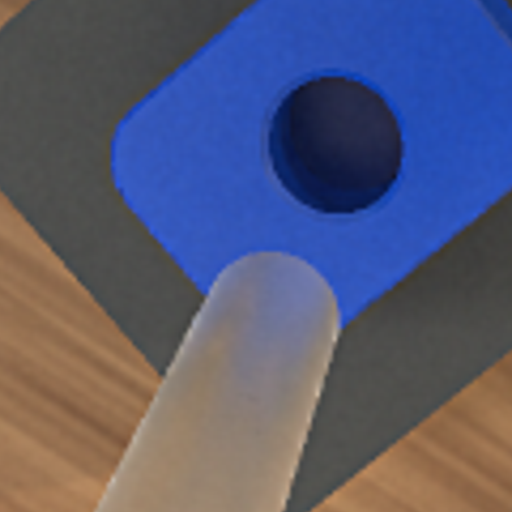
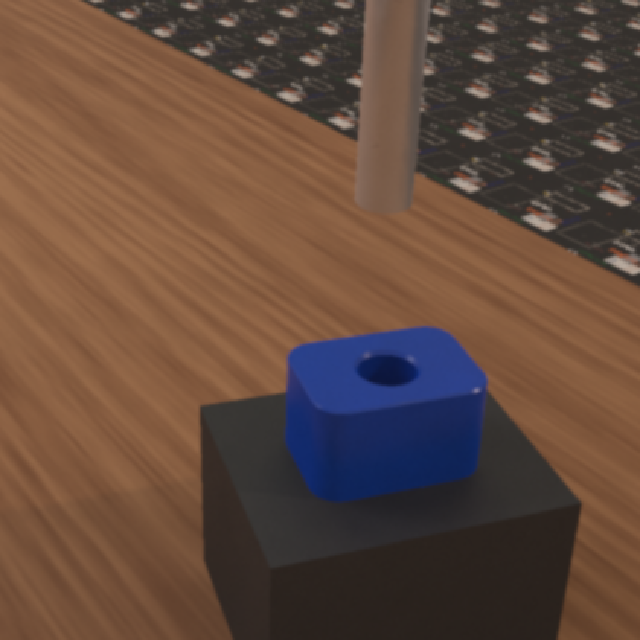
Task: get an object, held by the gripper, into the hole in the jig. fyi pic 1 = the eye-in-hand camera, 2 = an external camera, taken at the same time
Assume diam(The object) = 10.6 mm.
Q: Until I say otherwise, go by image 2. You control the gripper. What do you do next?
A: Tilt the object's tail end 4° to the far side, pivoting on its tip. Shift the object 3 mm right and 8 mm to the far side. Then guide it straight in.
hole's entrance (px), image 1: (334, 147)
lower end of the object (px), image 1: (272, 318)
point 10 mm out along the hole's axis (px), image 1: (322, 161)
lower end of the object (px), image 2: (383, 200)
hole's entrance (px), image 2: (387, 367)
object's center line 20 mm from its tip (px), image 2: (391, 97)
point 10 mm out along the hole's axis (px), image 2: (390, 325)
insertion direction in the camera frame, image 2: [-0.03, 0.87, 0.49]
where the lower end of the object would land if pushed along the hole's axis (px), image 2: (371, 386)
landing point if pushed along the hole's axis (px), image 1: (329, 236)
